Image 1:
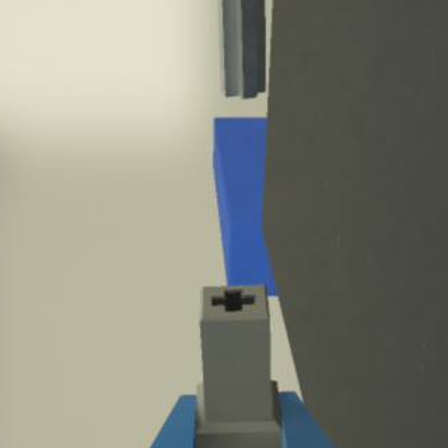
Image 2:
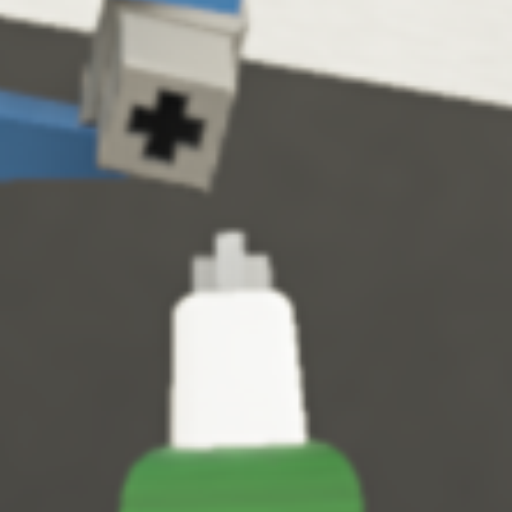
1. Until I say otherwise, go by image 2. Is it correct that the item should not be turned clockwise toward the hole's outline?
No

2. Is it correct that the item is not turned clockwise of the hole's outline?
Yes

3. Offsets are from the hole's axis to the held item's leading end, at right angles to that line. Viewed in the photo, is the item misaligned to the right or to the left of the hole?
Right

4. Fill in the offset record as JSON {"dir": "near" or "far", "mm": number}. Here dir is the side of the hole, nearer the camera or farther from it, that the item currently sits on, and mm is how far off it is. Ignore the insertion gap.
{"dir": "far", "mm": 3.5}

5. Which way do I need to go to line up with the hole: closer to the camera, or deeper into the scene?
Closer to the camera.

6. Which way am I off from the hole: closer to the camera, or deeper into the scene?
Deeper into the scene.
